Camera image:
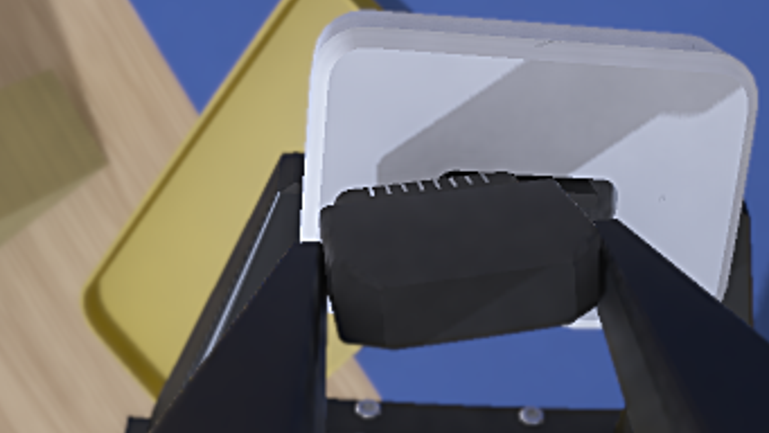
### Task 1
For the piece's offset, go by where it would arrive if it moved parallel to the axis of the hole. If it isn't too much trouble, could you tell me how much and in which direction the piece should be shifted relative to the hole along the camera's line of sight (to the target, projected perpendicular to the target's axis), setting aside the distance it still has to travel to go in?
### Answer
4.8 mm away from the camera
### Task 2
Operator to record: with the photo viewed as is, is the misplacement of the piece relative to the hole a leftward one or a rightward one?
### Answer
Leftward
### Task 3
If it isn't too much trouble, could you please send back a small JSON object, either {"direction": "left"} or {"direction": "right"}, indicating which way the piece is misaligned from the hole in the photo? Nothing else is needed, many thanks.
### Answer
{"direction": "left"}
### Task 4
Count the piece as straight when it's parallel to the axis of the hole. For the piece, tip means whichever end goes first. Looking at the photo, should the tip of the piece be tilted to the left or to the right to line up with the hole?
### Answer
To the right.
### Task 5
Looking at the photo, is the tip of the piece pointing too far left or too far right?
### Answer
It's pointing too far left.
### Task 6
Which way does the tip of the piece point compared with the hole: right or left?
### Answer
Left
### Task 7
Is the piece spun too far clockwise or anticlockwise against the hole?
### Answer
anticlockwise
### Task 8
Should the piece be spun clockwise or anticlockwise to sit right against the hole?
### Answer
clockwise
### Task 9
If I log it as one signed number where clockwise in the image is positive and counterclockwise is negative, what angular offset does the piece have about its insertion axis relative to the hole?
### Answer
-9.0°
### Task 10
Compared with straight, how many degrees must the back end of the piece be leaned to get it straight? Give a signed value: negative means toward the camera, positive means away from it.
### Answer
-2.7°
